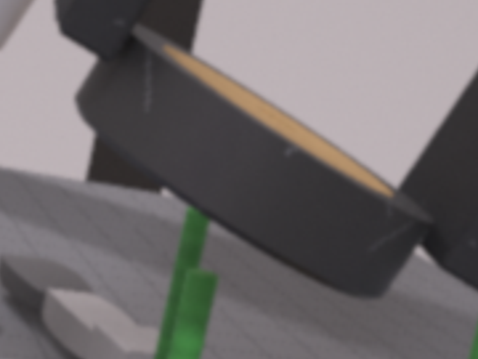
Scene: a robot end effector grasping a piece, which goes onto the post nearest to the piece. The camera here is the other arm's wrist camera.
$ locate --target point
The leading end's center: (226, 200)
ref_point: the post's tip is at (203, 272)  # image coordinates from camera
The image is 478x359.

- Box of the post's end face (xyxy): [187, 268, 219, 277]
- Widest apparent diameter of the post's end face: 32 px
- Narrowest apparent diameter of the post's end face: 6 px
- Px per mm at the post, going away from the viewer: 1.9
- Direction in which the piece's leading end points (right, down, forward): [-0.53, 0.82, 0.20]
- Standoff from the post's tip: 7 mm
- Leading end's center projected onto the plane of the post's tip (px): (209, 272)
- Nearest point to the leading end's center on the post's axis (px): (219, 200)
